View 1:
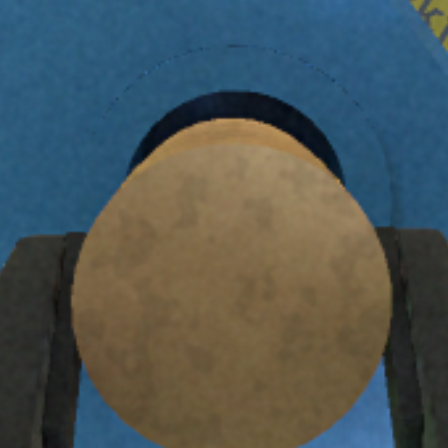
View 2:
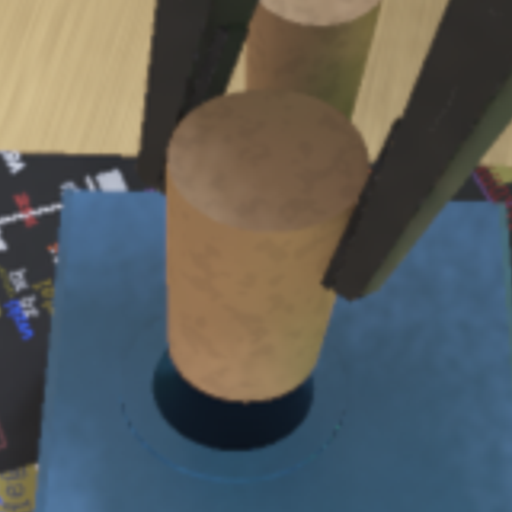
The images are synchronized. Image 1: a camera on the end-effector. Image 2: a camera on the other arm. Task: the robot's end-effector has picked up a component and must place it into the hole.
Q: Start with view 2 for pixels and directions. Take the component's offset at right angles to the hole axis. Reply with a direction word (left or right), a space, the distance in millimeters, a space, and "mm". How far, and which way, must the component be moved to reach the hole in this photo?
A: left 1 mm

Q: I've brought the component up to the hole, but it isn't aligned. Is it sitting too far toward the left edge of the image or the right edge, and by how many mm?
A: The right edge, 1 mm

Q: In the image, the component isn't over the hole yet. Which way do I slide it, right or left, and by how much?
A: Left, 1 mm
